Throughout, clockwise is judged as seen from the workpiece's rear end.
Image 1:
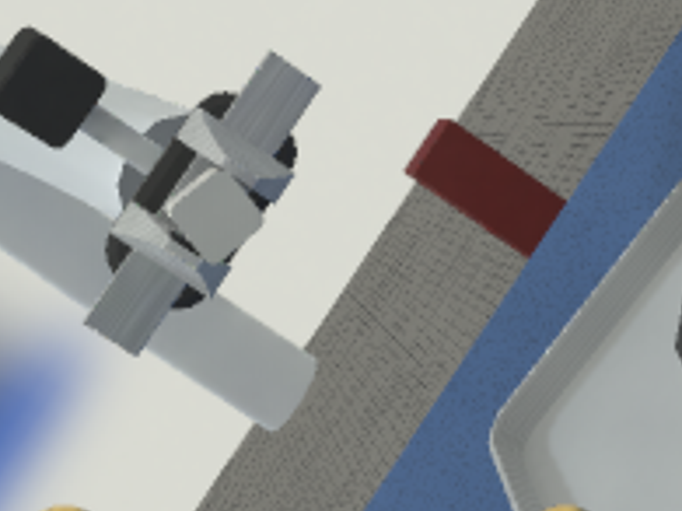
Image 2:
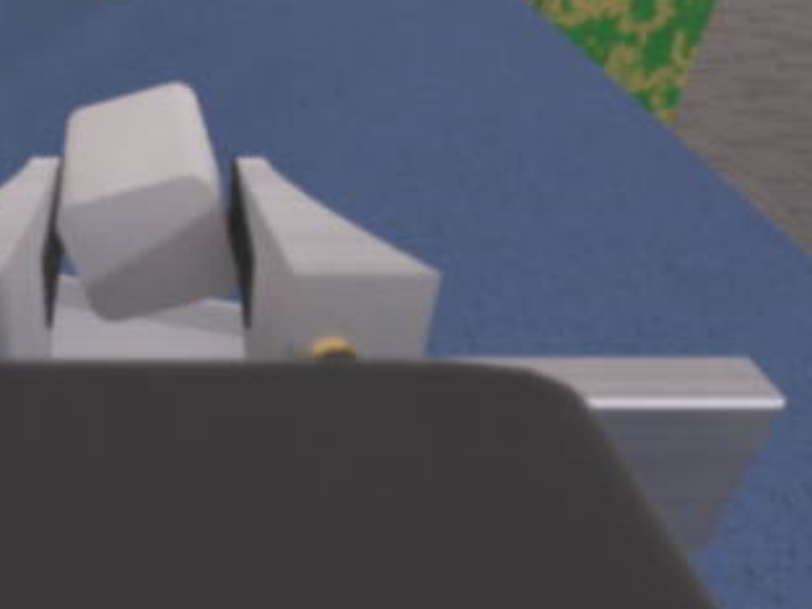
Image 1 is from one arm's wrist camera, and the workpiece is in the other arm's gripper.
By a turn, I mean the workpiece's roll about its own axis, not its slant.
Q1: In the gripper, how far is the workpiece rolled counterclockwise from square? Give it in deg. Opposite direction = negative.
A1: 17
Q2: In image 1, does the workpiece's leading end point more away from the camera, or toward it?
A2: toward
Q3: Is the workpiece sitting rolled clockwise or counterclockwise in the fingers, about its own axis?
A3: counterclockwise
